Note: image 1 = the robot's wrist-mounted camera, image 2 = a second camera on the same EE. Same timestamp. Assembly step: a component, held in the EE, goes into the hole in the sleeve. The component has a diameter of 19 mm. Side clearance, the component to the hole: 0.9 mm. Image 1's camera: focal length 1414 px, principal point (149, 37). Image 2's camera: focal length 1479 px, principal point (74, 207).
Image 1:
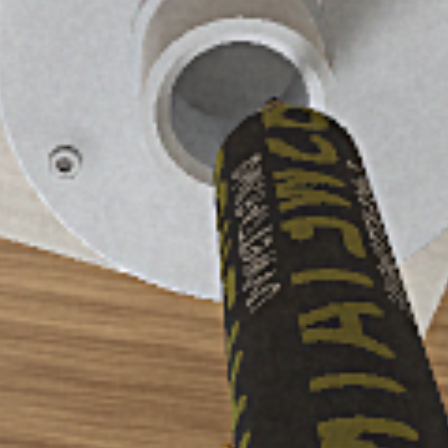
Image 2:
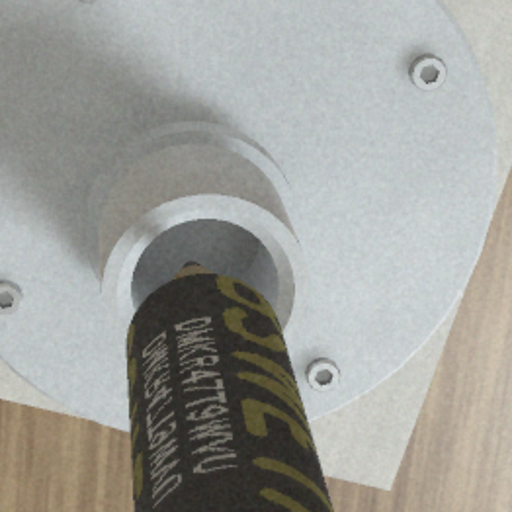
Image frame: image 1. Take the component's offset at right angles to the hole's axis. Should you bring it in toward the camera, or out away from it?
Out away from it
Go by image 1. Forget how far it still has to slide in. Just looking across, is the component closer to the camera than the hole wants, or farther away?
closer
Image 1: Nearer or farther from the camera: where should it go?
farther
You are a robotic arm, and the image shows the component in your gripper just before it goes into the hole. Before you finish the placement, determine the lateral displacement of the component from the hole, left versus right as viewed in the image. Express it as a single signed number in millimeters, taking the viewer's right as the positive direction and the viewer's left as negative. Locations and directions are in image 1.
+5.0 mm
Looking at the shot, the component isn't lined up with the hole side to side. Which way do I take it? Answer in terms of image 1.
Left
